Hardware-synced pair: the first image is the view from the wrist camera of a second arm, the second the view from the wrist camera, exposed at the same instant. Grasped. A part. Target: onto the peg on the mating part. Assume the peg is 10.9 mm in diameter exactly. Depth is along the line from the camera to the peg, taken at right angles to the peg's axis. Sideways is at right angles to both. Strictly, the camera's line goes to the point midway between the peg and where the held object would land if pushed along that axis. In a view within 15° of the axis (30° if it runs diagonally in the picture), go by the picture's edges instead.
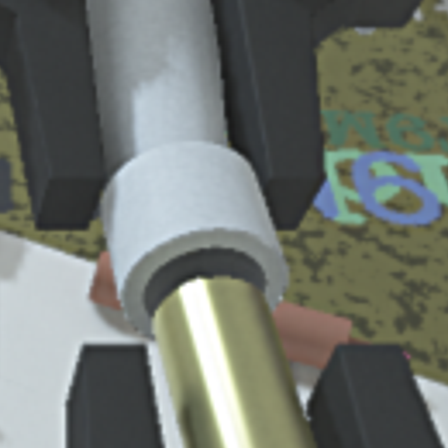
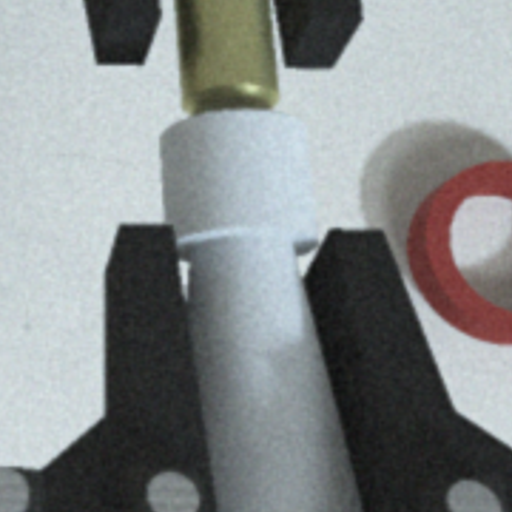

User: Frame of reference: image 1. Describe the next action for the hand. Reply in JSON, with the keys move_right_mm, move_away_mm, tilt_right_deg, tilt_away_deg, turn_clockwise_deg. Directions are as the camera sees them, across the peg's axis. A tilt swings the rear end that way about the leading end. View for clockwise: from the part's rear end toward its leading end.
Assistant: {"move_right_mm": -0.2, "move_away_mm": -0.1, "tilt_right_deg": 0, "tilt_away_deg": 0, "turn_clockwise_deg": 0}
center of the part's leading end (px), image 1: (204, 291)
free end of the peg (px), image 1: (208, 311)
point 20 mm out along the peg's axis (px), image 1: (169, 178)
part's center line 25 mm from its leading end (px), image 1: (159, 133)
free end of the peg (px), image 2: (230, 111)
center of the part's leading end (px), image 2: (231, 133)
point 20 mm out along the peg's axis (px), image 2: (246, 282)
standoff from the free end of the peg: 3 mm
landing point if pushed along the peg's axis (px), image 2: (229, 111)
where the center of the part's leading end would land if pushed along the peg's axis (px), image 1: (210, 311)
